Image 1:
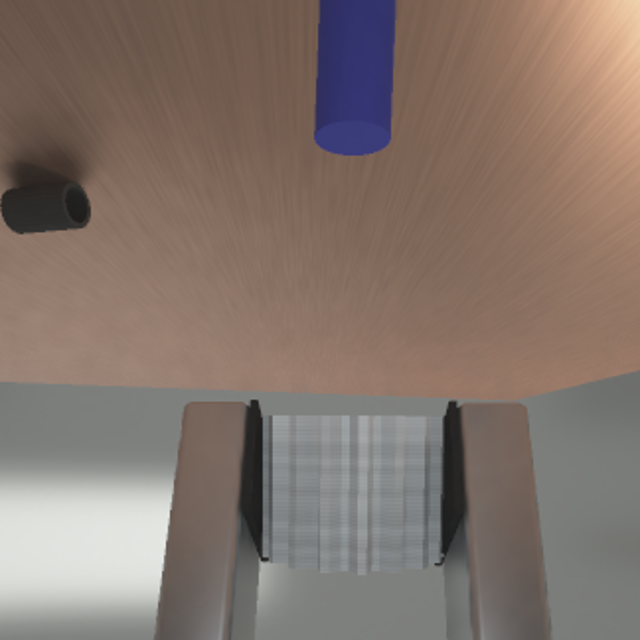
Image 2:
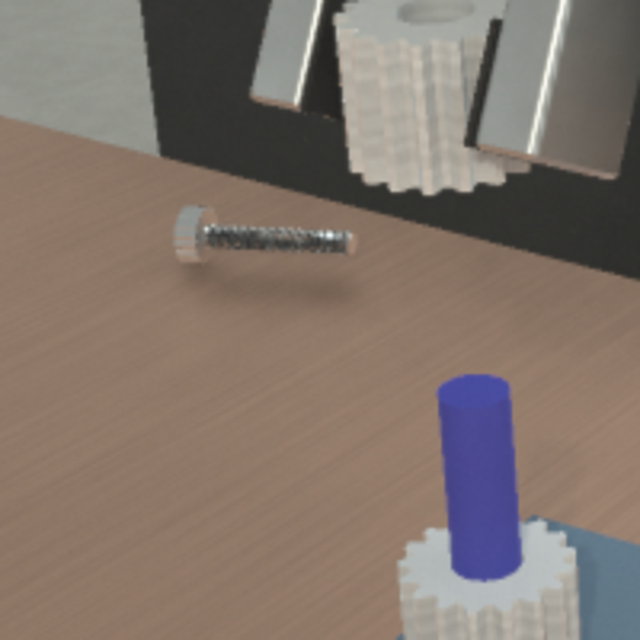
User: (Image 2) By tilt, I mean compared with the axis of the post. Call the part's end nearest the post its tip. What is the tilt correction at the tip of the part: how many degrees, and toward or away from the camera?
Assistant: 3° toward the camera
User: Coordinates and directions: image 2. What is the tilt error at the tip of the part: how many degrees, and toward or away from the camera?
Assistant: 3° away from the camera
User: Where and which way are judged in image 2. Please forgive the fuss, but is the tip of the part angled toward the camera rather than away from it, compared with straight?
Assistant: No
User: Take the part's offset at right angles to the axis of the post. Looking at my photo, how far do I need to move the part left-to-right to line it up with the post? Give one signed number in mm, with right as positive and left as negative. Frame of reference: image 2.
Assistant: +1.2 mm
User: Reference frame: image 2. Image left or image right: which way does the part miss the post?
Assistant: Image left
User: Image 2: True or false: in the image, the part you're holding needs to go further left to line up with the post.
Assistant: False
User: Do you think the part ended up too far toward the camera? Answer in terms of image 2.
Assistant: Yes
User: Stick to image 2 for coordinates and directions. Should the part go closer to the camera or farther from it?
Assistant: Farther
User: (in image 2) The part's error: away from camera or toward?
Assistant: Toward the camera.
